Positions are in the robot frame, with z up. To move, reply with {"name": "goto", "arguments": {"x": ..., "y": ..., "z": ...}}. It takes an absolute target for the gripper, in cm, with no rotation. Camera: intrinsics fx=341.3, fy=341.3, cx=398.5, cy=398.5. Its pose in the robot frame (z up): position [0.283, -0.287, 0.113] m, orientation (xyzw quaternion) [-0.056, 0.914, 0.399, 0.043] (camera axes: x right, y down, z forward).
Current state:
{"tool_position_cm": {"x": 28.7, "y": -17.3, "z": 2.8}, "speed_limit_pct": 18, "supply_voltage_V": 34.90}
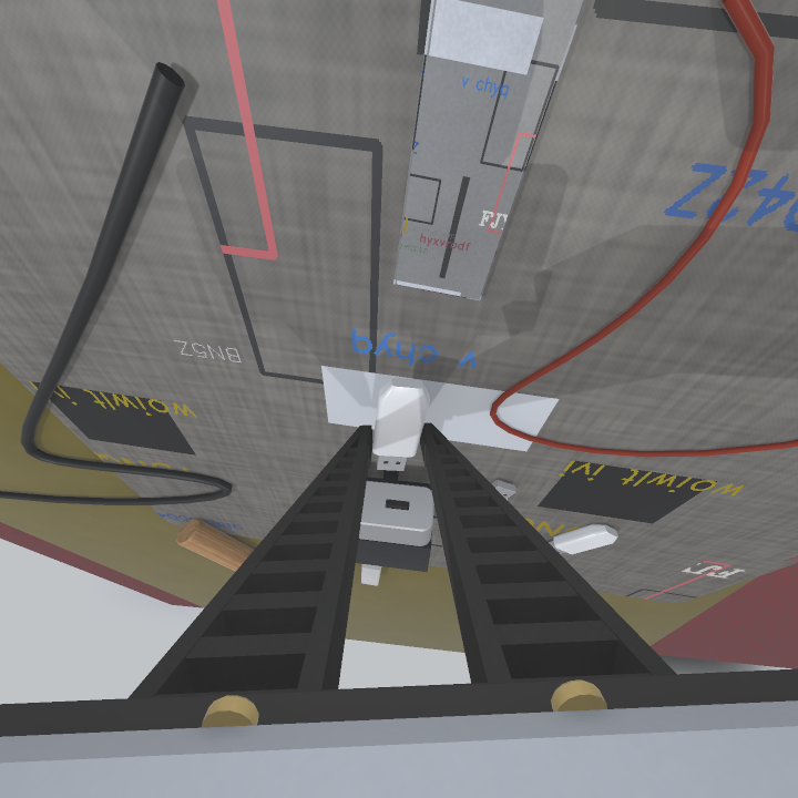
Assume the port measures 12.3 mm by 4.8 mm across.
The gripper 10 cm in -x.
{"name": "goto", "arguments": {"x": 18.7, "y": -17.3, "z": 2.8}}
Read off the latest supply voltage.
34.90 V
